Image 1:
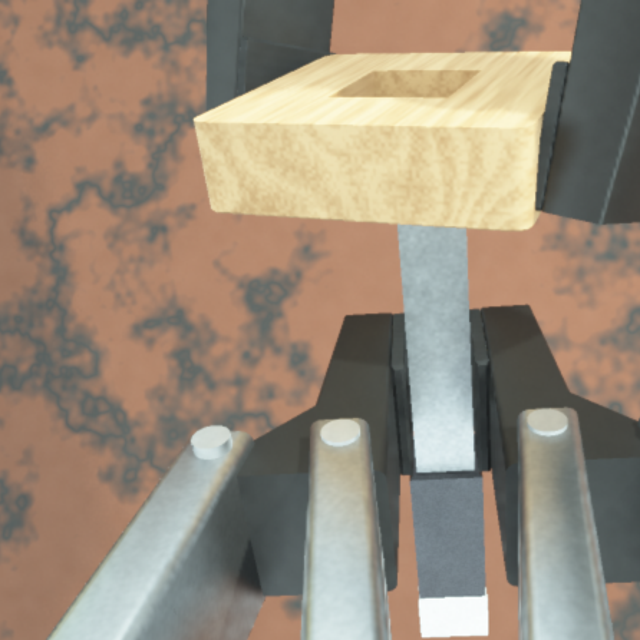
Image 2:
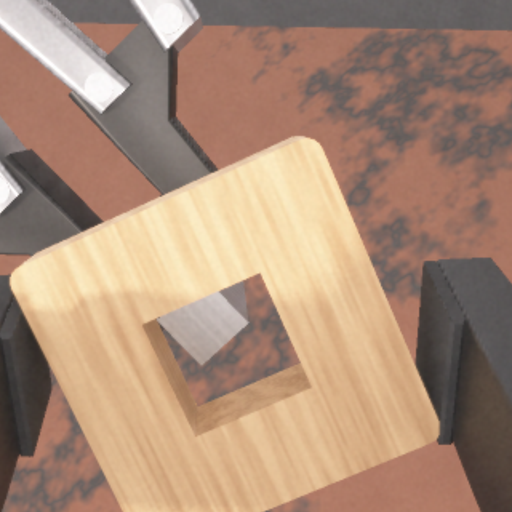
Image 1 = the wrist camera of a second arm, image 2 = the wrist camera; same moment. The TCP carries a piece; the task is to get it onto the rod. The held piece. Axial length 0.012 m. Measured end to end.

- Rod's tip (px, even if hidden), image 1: (430, 204)
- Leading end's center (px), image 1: (413, 168)
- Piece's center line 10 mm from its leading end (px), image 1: (408, 97)
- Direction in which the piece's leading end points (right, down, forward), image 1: [0.07, 0.87, 0.49]
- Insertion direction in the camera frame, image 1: [0.08, 0.87, 0.49]
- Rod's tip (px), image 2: (202, 321)
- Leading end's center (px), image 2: (226, 333)
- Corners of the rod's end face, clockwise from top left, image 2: (156, 320), (203, 276), (248, 323), (201, 366)
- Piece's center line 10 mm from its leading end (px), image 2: (227, 352)
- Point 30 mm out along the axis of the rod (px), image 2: (196, 383)
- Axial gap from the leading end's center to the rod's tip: 5 mm
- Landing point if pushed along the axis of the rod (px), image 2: (226, 325)
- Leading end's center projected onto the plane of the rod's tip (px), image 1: (415, 199)
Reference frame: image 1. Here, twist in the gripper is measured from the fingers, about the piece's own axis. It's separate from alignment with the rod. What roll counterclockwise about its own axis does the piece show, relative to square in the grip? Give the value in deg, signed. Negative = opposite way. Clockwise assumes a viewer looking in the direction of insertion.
22.1
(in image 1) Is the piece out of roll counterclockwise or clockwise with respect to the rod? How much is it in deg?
19.1° clockwise
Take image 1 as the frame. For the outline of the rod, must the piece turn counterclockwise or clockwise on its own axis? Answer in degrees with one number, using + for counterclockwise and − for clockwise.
19.1
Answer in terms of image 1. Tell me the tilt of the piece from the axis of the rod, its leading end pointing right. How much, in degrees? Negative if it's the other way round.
-0.1
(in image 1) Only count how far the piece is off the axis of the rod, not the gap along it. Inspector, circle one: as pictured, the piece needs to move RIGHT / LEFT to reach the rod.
Right
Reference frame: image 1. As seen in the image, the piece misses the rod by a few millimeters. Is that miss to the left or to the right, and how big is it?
To the left, 2 mm
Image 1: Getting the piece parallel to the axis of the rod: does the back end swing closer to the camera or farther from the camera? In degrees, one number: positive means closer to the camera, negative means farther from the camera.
0.0
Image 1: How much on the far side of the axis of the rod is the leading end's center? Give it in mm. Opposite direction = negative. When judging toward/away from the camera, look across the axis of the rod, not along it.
3
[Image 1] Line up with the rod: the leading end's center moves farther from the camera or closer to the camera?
Closer
